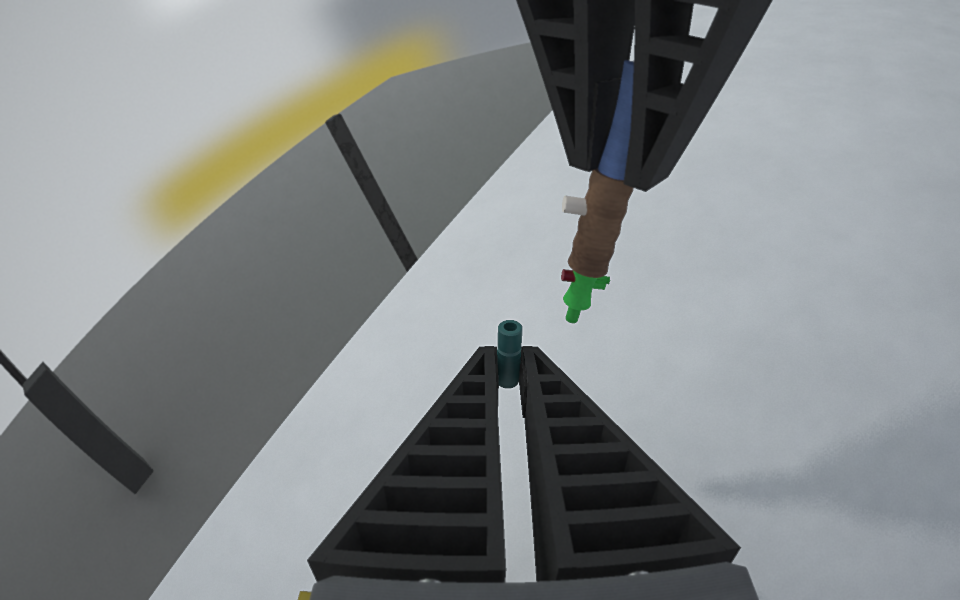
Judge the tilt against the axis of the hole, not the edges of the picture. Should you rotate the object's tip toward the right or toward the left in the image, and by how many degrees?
Toward the right, 8°

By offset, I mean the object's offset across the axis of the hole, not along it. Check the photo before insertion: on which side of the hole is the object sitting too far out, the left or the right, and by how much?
The right, 17 mm

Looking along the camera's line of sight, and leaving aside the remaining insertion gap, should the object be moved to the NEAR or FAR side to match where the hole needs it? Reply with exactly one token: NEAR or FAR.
FAR

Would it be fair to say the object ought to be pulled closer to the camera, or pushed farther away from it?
pushed

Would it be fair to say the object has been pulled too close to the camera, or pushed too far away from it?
pulled
